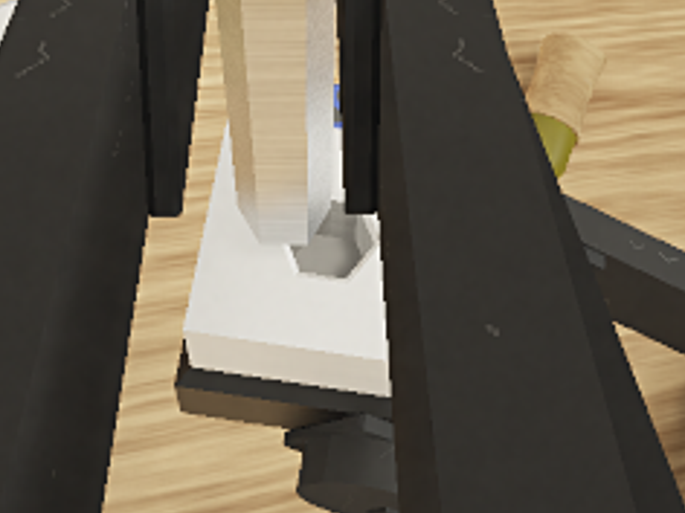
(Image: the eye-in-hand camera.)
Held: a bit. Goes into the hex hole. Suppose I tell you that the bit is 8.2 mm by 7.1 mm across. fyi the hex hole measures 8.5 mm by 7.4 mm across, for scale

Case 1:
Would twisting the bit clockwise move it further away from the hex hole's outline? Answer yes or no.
No
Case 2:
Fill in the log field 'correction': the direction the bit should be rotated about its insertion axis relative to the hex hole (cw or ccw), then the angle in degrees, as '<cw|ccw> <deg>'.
cw 9
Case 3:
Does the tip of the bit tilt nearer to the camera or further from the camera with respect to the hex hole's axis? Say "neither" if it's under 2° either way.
neither
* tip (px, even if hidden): [284, 208]
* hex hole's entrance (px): [328, 235]
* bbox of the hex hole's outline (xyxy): [285, 195, 372, 275]
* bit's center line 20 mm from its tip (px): [280, 109]
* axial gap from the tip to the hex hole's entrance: 6.3 mm
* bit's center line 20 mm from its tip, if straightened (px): [280, 109]
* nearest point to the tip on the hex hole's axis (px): [329, 208]
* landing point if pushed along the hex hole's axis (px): [285, 235]
